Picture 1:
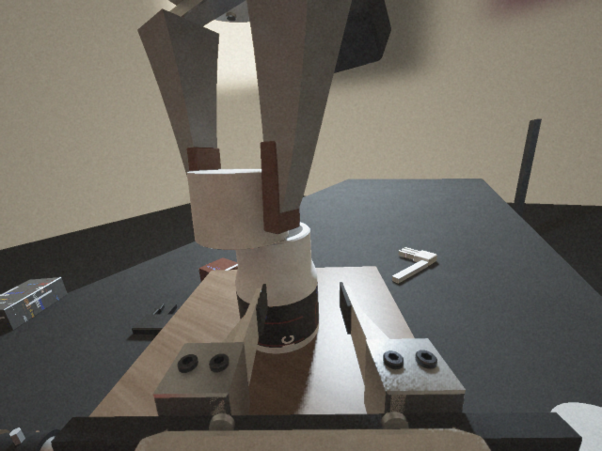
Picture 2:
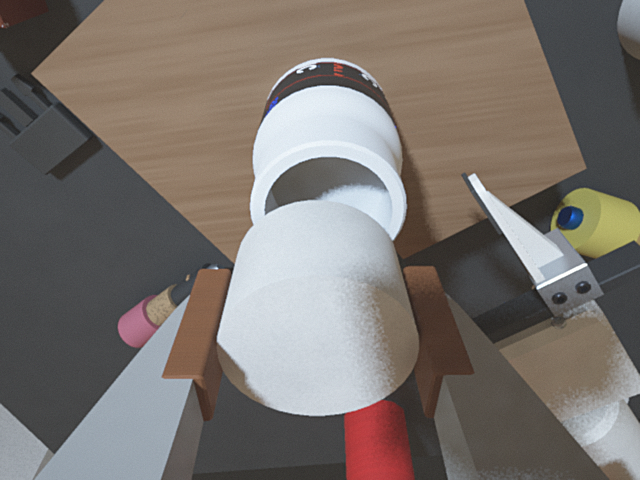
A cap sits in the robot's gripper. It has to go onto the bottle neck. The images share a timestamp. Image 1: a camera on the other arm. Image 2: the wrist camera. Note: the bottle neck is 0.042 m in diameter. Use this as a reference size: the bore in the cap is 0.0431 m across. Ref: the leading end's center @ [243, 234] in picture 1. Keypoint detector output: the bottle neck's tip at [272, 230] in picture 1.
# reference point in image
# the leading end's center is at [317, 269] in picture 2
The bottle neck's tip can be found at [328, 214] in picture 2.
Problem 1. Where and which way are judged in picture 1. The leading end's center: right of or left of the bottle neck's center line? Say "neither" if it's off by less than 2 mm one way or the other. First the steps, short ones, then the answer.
Leading end at [243, 234], bottle neck at [272, 230]
Gap along the axis ≈ 2.5 mm
Pushed straight on, it lands at [244, 238]
Its miss has a component of 28.9 px left
Scale that way ≈ 1.9 px/mm
Offset = 28.9 / 1.9 = 15.2 mm
=> left

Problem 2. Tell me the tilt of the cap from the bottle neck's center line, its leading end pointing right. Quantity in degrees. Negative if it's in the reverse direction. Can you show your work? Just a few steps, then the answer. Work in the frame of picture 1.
Leading end at [243, 234]
30 mm back along its center line: [239, 174]
If it were straight, that would be at [235, 174]
The difference has a component of 3.7 px right
At about 2.15 px/mm, that's 3.7 / 2.15 = 1.7 mm
Its rear end leans asin(1.7 / 30) = 3° that way, so its leading end points left
=> -3

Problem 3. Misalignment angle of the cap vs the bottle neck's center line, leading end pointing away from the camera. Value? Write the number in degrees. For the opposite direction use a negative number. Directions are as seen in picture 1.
-1

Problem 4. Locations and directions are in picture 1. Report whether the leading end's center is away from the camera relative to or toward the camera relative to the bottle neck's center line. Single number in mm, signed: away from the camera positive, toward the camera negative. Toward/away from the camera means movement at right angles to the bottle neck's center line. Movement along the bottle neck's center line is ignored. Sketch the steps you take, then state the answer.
Picture 1: leading end at [243, 234], bottle neck at [272, 230]
Picture 2: leading end at [317, 269], bottle neck at [328, 214]
Let g be the gap along the axis, d the offset away from picture 1's camera, and s the offset to the right in picture 1
s ≈ -15.2 mm
In picture 1 it looks -0.6 mm out along the axis: 0.95 g + 0.3 d + 0.02 s = -0.6
In picture 2 it looks -3.5 mm across the axis (right is positive): -0.74 d + 0.68 s = -3.5
Solving: g = 2.6 mm, d = -9.2 mm
=> -9.2

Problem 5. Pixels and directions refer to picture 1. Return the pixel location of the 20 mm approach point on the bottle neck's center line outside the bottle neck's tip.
[268, 194]

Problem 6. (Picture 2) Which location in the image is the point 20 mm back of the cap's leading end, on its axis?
[317, 318]

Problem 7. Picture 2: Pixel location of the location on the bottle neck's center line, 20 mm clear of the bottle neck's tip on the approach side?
[329, 262]

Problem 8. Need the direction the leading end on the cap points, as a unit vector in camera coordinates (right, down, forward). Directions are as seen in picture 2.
[-0.01, -0.56, 0.83]

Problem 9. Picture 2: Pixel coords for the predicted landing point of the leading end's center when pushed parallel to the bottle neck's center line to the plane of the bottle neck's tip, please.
[317, 264]
